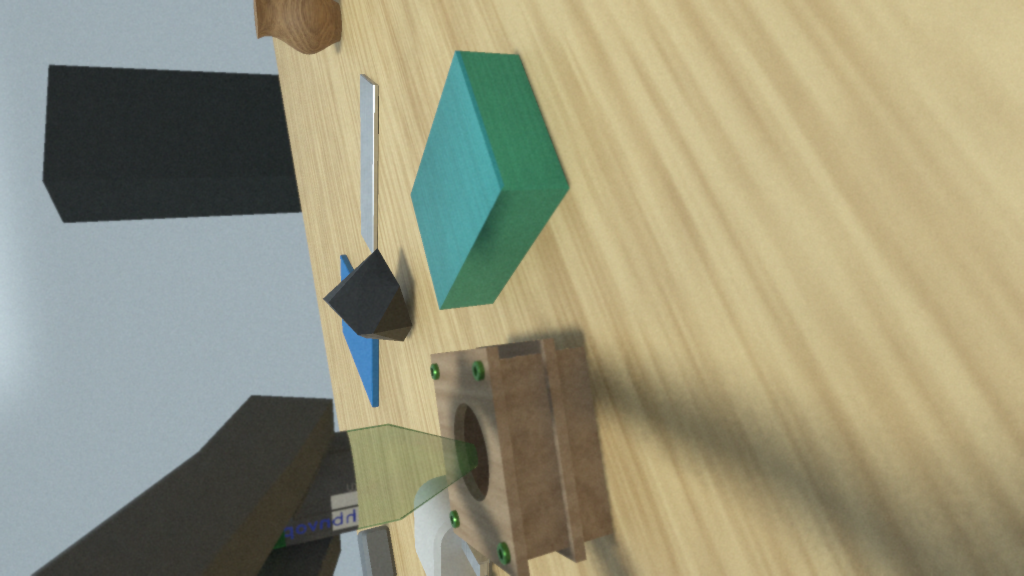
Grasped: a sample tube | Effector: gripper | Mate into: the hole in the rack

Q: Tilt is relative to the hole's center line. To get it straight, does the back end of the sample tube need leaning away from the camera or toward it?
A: Toward the camera
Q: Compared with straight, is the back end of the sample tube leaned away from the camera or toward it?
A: Away from the camera
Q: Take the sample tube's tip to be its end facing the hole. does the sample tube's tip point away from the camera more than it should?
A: no
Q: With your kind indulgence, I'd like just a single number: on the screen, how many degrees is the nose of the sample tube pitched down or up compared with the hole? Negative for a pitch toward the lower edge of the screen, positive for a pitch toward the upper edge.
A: -2°
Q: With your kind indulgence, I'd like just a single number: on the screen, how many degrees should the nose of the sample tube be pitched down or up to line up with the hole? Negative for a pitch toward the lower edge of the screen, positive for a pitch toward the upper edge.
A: +2°
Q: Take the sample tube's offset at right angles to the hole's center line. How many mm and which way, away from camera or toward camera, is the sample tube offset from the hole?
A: 6.5 mm toward the camera.
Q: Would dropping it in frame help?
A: No
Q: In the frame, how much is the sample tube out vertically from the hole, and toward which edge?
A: 1.2 mm, toward the bottom edge
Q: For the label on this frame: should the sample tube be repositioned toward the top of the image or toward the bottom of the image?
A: Top
